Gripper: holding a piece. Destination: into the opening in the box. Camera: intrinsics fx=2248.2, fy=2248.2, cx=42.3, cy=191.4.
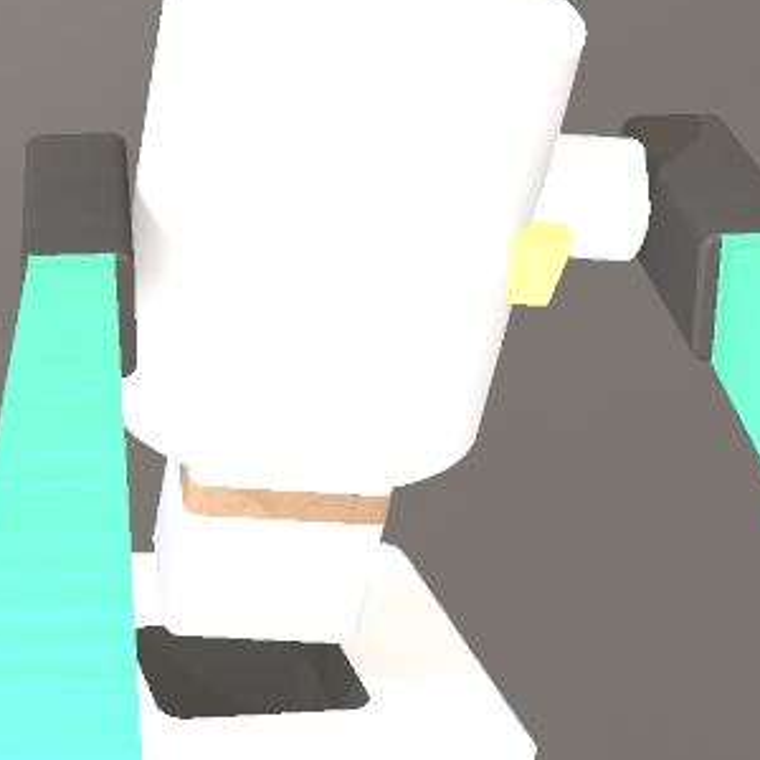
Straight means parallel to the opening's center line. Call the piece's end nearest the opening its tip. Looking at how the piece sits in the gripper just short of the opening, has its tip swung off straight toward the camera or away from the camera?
Its tip has swung 13° away from the camera.

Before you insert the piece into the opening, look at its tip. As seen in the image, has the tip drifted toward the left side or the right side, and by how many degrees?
The left side, 4 degrees

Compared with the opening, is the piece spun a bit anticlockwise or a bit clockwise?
clockwise

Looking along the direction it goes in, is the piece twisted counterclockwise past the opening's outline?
No.

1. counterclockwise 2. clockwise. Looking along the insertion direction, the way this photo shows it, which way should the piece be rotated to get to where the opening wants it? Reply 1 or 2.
1
